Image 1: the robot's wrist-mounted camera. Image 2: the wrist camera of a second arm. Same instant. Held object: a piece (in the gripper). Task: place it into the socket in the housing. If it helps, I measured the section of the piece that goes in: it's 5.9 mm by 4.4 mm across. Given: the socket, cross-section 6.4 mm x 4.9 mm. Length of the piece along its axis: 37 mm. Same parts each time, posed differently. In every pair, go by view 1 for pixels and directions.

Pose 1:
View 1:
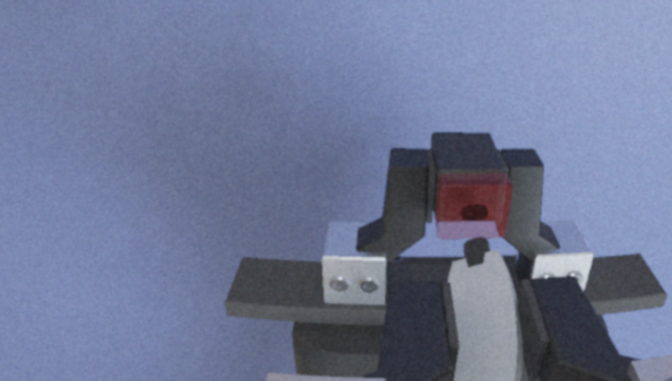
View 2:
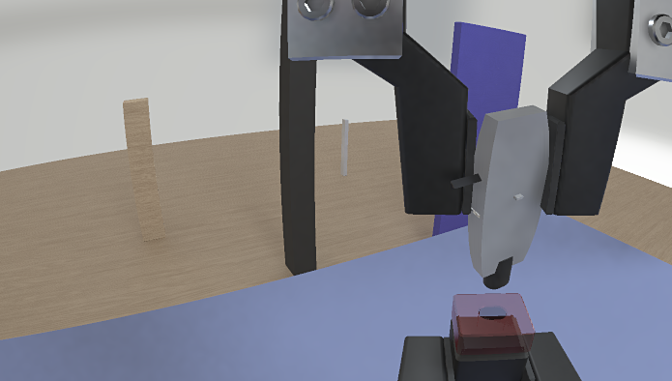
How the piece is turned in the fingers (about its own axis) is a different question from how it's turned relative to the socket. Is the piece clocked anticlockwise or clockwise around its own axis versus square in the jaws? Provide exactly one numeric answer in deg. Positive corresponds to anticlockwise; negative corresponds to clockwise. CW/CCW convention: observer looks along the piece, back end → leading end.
25
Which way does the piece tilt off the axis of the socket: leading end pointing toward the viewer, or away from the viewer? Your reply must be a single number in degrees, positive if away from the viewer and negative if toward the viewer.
-10
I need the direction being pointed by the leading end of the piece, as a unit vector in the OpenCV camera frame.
[0.06, -0.50, 0.87]

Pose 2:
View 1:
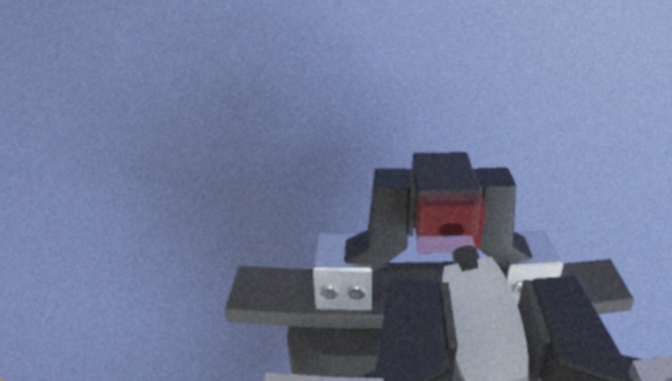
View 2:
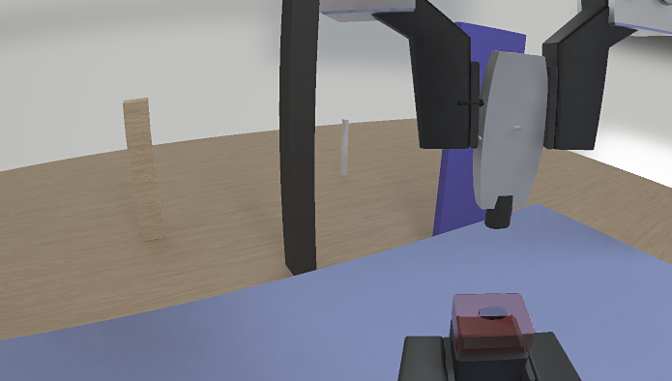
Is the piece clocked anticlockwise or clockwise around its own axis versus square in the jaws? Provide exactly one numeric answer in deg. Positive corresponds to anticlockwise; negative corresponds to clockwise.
12
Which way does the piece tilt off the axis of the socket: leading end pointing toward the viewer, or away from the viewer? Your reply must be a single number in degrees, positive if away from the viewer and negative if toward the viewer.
-2
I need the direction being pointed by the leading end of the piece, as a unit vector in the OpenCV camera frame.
[-0.05, -0.38, 0.92]

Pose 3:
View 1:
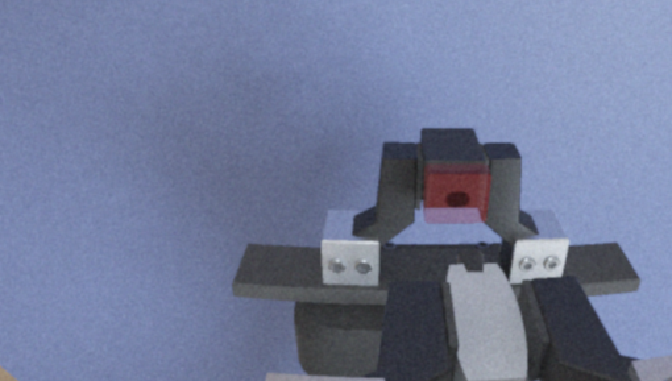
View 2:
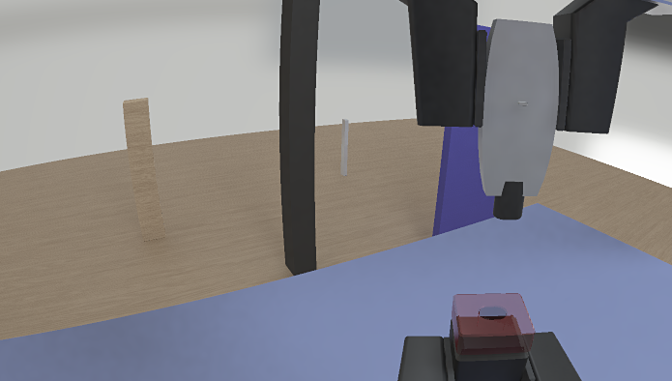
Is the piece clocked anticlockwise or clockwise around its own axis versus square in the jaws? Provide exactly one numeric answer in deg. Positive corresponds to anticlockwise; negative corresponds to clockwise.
0
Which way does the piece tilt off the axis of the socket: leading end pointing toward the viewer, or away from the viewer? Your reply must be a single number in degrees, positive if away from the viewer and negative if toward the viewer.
0
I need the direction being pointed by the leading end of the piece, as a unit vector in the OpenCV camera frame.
[0.01, -0.32, 0.95]

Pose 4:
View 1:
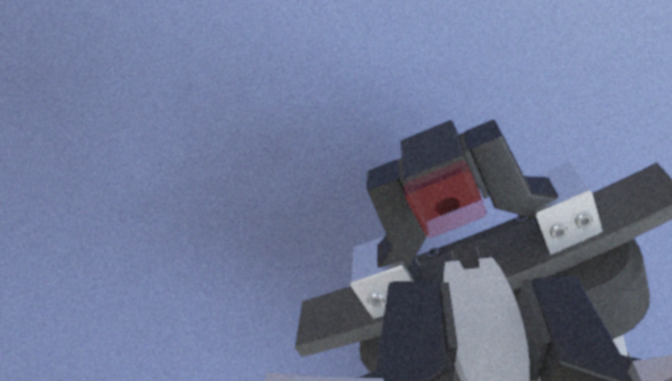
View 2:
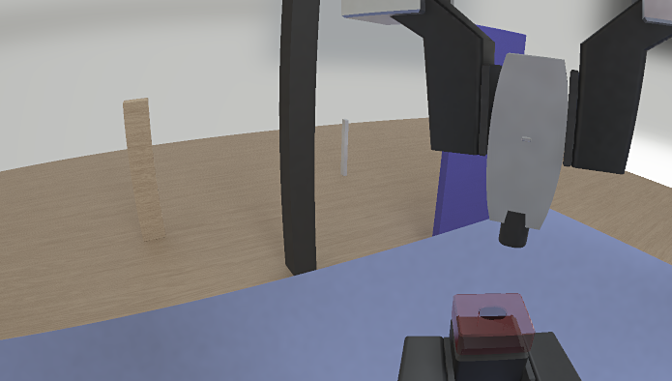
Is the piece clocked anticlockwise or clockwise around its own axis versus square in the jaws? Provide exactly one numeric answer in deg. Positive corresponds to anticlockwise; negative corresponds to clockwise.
3
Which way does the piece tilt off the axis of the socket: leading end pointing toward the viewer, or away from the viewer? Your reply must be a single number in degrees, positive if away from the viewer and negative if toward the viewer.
-3
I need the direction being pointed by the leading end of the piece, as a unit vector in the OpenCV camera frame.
[-0.05, -0.41, 0.91]
